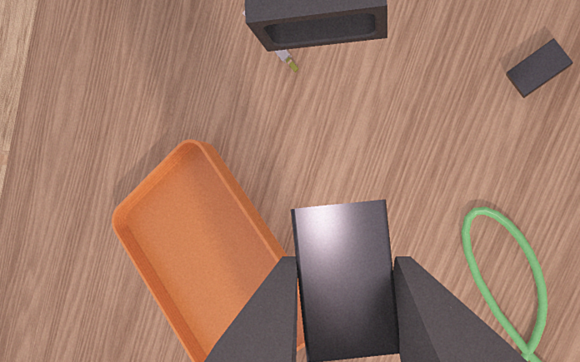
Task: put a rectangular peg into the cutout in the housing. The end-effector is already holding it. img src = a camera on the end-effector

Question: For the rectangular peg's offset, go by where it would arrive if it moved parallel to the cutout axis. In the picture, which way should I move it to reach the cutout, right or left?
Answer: left
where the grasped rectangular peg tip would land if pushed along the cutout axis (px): (329, 31)
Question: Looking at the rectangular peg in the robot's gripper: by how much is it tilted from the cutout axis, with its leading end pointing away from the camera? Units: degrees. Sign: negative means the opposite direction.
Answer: 0
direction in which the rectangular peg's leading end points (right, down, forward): [-0.10, -0.99, -0.03]
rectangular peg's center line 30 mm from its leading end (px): (351, 347)
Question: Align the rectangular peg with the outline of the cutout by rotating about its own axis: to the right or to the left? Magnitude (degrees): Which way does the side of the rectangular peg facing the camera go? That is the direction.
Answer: left, 10°
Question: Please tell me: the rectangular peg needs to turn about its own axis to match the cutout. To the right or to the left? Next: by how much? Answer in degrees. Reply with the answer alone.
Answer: left, 10°
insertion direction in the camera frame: [-0.05, -1.00, -0.04]
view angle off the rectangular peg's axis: 89°
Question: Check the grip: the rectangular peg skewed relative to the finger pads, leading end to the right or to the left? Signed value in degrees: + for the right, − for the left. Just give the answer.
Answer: -6
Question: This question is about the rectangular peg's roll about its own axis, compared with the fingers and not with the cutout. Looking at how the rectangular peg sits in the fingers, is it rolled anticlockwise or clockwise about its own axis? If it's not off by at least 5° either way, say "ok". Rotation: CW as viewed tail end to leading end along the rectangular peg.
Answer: ok
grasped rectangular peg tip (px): (337, 204)
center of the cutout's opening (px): (320, 31)
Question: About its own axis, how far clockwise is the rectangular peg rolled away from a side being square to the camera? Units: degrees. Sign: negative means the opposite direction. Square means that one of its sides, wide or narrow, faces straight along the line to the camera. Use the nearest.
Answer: 4
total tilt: 3°
